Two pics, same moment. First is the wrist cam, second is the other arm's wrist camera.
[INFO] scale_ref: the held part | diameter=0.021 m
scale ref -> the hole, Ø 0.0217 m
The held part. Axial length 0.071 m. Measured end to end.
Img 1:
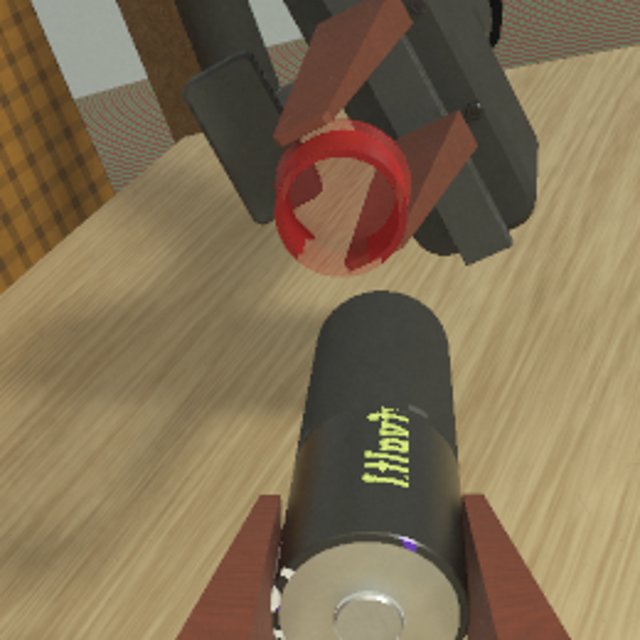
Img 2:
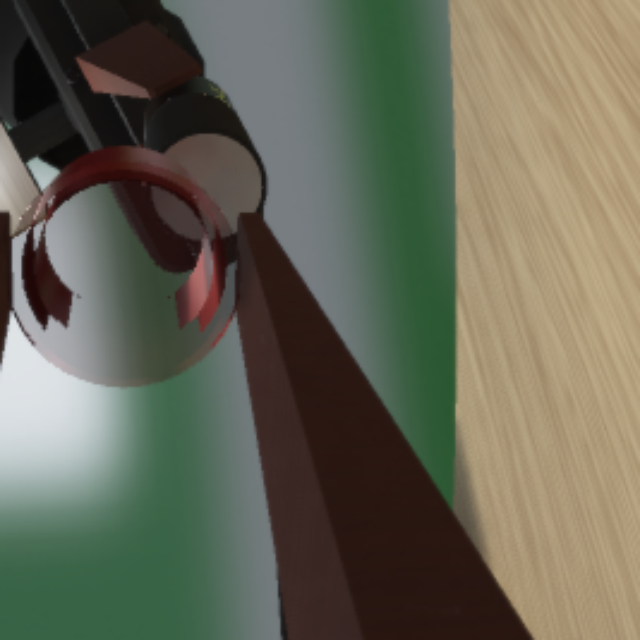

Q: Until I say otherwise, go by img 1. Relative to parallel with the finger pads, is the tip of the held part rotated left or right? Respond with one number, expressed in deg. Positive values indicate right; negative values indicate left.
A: 2

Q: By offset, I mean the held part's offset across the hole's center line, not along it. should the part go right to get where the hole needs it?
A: no

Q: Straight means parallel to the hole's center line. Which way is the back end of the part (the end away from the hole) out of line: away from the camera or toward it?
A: Away from the camera

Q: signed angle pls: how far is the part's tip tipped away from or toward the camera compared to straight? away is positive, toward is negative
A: -2°

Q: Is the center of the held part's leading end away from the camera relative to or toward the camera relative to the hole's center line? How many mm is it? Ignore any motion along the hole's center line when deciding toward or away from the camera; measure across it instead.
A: 12.0 mm away

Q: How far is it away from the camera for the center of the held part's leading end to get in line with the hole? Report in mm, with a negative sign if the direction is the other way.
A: -12.0

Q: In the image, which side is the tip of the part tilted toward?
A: Right

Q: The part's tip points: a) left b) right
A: b
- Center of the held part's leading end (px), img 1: [382, 352]
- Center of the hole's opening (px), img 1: [341, 214]
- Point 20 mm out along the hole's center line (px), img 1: [338, 244]
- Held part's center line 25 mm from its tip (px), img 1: [379, 424]
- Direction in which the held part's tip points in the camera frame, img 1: [0.05, -0.39, 0.92]
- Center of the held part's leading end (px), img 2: [206, 187]
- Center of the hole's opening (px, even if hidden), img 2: [124, 235]
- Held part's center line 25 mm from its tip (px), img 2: [199, 158]
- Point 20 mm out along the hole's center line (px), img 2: [124, 205]
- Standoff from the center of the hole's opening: 39.0 mm
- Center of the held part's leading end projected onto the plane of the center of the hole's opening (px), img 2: [226, 239]
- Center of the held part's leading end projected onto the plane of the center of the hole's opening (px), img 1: [379, 276]
